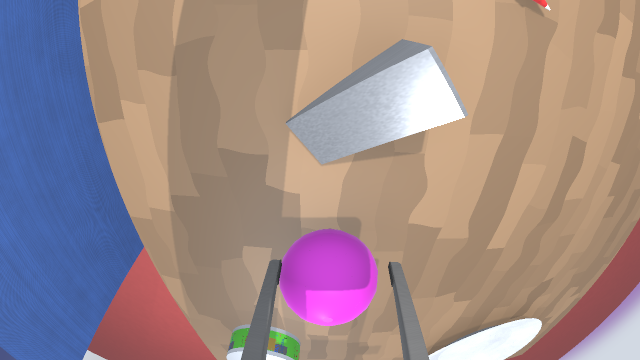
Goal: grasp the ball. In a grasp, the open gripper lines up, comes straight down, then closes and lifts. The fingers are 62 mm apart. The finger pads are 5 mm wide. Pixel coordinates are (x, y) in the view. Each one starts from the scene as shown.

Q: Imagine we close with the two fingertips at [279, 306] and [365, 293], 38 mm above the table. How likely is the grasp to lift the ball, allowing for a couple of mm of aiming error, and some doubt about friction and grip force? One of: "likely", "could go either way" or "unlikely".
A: unlikely

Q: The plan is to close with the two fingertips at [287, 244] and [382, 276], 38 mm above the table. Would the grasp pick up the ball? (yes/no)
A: no
